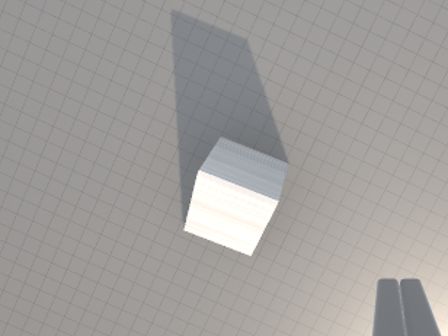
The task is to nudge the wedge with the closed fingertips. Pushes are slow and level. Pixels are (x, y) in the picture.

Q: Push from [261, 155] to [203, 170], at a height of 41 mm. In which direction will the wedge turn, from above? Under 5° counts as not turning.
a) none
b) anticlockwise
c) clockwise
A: b
